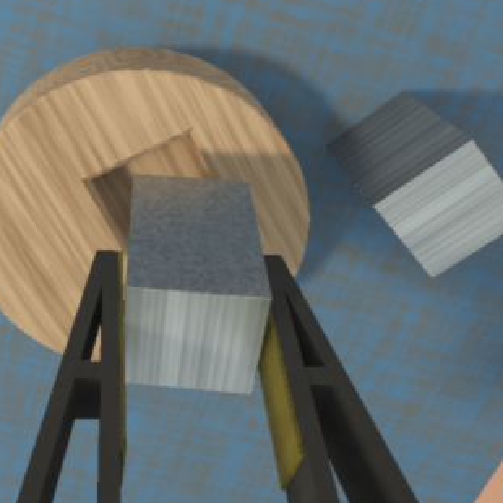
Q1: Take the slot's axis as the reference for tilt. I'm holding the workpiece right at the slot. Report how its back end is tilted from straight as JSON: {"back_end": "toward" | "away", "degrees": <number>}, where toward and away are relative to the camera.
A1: {"back_end": "away", "degrees": 8}
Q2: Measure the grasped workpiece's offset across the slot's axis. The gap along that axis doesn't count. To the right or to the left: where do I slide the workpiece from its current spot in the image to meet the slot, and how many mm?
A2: To the left, 4.0 mm
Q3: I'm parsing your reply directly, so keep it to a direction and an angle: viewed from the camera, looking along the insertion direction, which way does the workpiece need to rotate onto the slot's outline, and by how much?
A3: counterclockwise 29°
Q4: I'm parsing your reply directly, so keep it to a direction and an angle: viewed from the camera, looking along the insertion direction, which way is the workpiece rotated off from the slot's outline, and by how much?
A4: clockwise 29°
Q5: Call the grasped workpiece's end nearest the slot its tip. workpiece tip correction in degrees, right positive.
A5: -7
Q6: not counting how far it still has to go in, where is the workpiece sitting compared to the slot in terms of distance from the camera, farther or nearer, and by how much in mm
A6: nearer, 0.9 mm
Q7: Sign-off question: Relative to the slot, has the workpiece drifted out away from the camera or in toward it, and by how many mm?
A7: In toward the camera, 0.9 mm
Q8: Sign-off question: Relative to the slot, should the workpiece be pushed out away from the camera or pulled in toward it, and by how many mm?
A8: Out away from the camera, 0.9 mm
